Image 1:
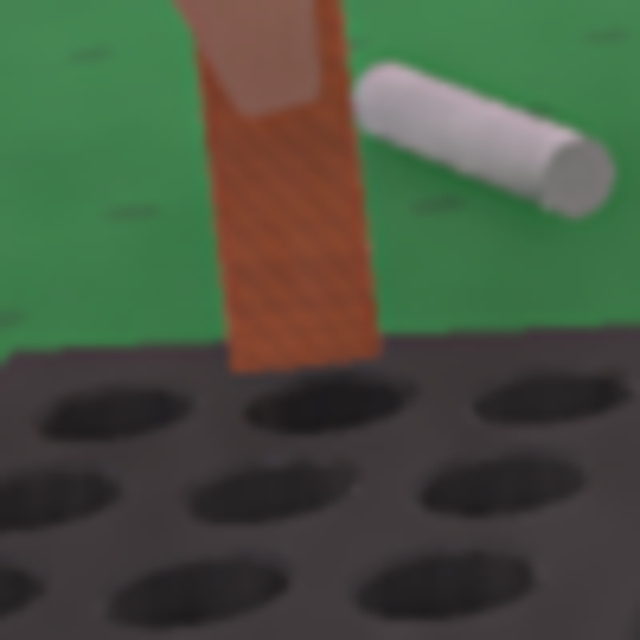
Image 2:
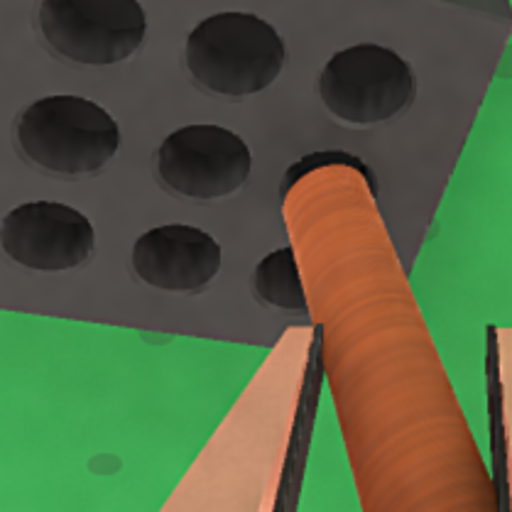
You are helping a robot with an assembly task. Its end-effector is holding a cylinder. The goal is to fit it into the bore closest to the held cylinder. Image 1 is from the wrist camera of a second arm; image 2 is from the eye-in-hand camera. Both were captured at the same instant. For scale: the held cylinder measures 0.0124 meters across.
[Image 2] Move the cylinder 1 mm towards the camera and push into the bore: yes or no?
No. That move goes the wrong way. Tilt the cylinder's tail end 17° left, pivoting on its leading end. Shift the cylinder 1 mm away from the camera. Then guide it straight in.
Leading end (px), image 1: (307, 362)
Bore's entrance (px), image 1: (331, 402)
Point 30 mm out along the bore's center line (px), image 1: (279, 54)
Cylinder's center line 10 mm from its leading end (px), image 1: (293, 242)
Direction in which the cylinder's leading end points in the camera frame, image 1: [0.10, 0.99, 0.08]
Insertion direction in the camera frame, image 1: [0.09, 0.93, 0.36]
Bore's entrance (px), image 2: (329, 189)
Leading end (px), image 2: (326, 200)
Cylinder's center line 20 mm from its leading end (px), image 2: (364, 313)
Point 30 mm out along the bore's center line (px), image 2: (316, 375)
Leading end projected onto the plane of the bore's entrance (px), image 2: (327, 182)
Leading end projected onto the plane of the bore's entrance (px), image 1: (313, 405)
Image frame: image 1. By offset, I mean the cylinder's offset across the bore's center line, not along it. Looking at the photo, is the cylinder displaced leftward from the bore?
Yes
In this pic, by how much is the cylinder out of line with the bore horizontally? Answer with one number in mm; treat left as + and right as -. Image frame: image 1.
+2 mm
